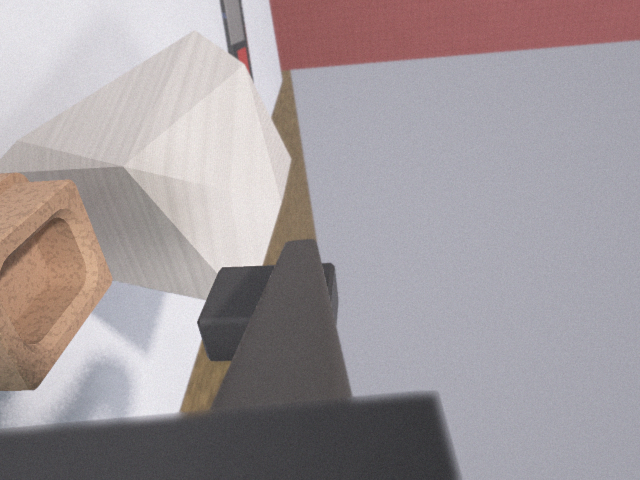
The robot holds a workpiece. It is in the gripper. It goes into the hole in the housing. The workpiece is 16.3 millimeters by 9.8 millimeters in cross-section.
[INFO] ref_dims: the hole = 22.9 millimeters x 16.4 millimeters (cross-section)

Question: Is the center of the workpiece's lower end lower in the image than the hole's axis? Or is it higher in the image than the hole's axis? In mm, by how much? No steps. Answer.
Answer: Lower, 7.4 mm
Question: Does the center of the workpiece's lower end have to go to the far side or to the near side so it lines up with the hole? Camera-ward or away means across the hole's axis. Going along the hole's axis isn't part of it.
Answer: Near side
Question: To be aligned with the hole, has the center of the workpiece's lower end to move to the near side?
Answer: Yes
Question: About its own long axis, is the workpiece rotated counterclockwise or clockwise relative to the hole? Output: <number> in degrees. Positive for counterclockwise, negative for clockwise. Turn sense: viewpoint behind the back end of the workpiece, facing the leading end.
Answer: 0
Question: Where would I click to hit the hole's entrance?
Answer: (55, 277)
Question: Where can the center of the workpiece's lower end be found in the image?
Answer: (213, 312)
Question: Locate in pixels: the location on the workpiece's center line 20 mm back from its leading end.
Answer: (323, 308)
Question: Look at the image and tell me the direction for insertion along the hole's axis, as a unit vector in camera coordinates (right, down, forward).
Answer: [-0.99, 0.05, 0.11]
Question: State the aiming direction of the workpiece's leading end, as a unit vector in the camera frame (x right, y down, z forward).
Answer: [-0.99, 0.05, 0.11]
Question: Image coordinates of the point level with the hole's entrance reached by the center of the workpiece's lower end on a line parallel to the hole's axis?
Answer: (64, 317)
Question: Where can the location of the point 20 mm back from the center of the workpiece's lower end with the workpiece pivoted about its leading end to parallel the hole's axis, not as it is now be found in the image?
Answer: (323, 308)
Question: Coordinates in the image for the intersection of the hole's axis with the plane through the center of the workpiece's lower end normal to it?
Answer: (207, 271)
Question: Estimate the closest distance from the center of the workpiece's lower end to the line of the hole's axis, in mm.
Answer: 7.9 mm
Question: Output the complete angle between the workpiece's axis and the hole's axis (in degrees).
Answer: 0°
